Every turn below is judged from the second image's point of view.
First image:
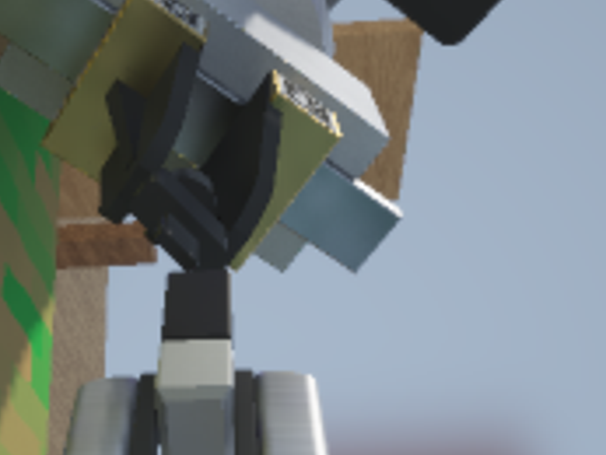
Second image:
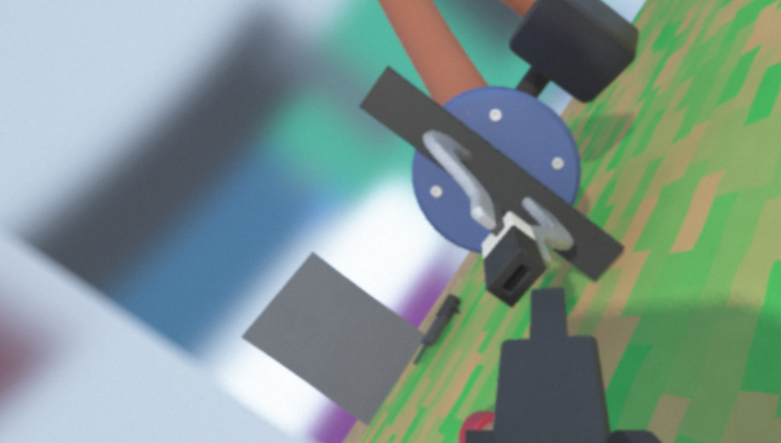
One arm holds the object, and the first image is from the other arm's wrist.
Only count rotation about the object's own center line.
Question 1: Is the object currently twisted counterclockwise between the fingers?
yes
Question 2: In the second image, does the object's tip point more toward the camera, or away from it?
away
